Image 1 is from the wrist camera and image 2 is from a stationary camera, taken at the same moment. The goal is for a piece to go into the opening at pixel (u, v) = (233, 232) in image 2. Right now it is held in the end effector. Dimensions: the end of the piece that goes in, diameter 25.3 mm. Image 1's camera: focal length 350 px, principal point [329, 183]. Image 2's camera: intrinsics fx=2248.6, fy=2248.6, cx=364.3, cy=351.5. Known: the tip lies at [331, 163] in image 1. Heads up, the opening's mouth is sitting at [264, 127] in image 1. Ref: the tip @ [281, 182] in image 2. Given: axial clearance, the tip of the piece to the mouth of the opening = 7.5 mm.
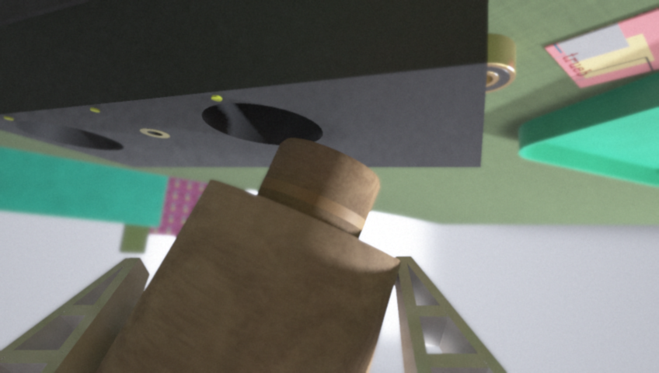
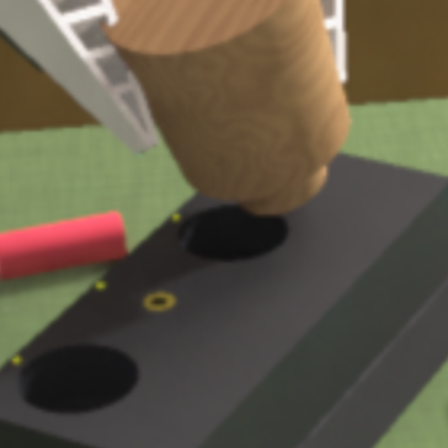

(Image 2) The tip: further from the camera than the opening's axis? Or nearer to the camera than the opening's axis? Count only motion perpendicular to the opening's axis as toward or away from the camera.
Further
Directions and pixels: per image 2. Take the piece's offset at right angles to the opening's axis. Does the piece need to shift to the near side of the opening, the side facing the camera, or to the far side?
near
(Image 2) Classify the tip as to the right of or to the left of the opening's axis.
Right
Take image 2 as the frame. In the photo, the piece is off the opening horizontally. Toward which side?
The right side
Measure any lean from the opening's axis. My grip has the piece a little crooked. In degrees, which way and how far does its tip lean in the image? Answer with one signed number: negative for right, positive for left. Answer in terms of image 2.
-14°
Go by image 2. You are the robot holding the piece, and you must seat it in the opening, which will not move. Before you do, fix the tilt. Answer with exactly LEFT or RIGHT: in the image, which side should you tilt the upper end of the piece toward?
RIGHT
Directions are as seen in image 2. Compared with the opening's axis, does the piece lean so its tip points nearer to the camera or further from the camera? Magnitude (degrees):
10° further
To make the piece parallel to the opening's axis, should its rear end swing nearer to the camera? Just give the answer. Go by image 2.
No
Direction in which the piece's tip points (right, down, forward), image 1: [0.39, -0.90, 0.18]
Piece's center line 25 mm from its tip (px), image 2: [252, 110]
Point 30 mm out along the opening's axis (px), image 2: [225, 129]
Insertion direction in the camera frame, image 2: [0.03, 0.83, 0.56]
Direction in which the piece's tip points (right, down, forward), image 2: [0.27, 0.68, 0.68]
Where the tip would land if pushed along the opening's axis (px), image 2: [282, 207]
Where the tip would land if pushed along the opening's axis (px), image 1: [334, 132]
